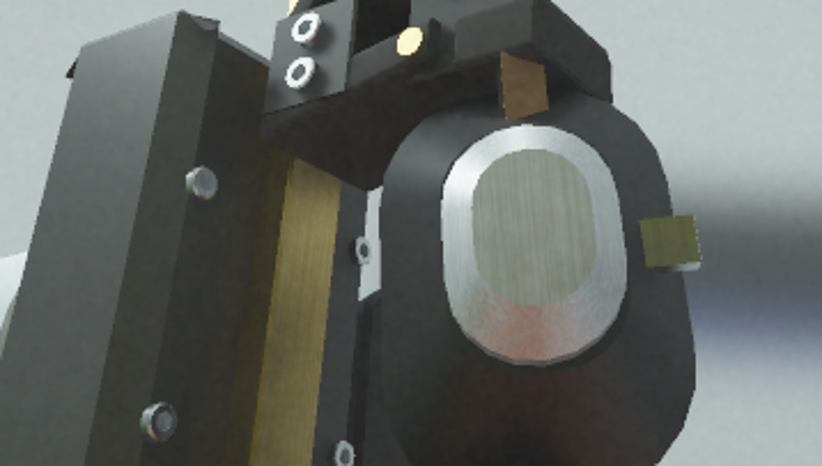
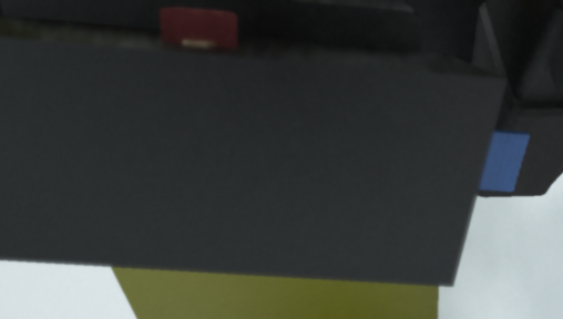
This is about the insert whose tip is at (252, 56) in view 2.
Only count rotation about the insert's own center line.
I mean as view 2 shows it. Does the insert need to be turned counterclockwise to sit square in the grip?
Yes
